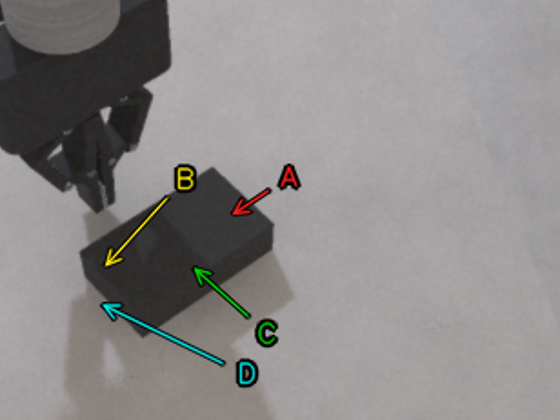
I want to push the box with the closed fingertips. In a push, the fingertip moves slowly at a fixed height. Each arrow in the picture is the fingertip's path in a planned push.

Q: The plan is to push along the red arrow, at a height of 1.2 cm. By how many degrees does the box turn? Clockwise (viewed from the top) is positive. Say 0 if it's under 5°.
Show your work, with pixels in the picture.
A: The push goes from [268, 190] to [233, 213].
In the picture, it goes mostly left.
The center of mass is at [178, 250].
The push's line passes through the center of mass.
Pushing left, through the center of mass, slides it with almost no turn.
Answer: 0
